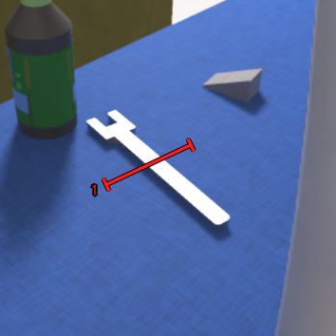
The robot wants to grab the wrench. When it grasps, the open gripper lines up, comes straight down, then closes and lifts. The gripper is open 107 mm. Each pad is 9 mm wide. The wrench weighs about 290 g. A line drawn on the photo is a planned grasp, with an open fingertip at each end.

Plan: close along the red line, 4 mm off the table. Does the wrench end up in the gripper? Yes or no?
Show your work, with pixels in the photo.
Open fingertips: (106, 184) and (190, 144)
Way in: clear.
The fingers overlap it by 6 mm from their tips.
Width at the pads: 16 mm
Once gripped, the pads press on it head-on.
Weight: about 290 g
Center of mass: (150, 162), 1 mm horizontally from the middle of where it's gripped
The pads can hold that.
Answer: Yes
